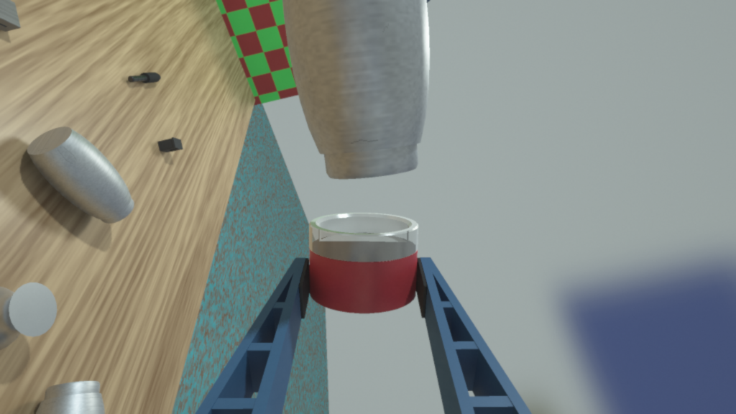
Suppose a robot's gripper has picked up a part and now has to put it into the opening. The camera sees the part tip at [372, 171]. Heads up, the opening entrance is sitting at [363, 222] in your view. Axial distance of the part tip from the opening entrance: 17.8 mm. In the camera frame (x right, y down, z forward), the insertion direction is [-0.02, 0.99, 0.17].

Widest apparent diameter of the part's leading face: 87 px
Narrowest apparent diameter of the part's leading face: 10 px
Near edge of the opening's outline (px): [363, 232]
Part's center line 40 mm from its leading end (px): [356, 24]
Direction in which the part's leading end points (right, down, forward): [0.11, 0.97, 0.20]
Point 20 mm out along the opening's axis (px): [364, 161]
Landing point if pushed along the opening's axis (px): [371, 231]
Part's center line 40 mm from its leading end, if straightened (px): [375, 25]
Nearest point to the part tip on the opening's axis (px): [364, 168]

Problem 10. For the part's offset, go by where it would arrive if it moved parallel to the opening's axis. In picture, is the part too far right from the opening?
Yes

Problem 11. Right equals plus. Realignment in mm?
-2.5 mm

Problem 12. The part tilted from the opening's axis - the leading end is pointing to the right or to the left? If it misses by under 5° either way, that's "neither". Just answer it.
Right

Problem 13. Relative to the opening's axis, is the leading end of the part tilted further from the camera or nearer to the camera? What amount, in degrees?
Further, 2°

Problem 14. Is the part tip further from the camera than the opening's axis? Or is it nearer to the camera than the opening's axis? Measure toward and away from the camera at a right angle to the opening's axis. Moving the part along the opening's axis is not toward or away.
Nearer
